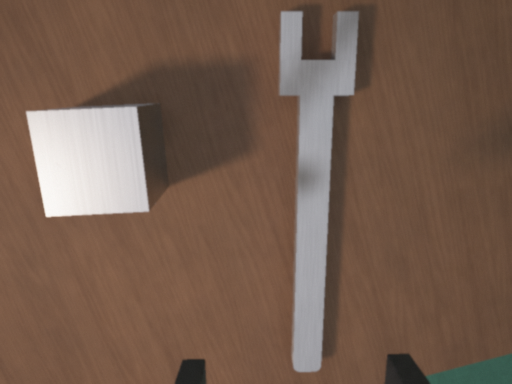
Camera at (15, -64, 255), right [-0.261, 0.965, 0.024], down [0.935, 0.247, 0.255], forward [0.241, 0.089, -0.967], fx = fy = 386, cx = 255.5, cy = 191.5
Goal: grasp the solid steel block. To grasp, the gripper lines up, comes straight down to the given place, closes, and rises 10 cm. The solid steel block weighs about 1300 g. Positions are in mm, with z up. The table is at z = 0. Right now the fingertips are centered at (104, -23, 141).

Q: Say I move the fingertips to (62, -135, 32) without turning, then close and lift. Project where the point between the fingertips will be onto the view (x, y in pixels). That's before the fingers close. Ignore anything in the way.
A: (105, 139)

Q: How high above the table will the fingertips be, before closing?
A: 32 mm

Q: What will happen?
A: It's held firmly, and lifts cleanly.
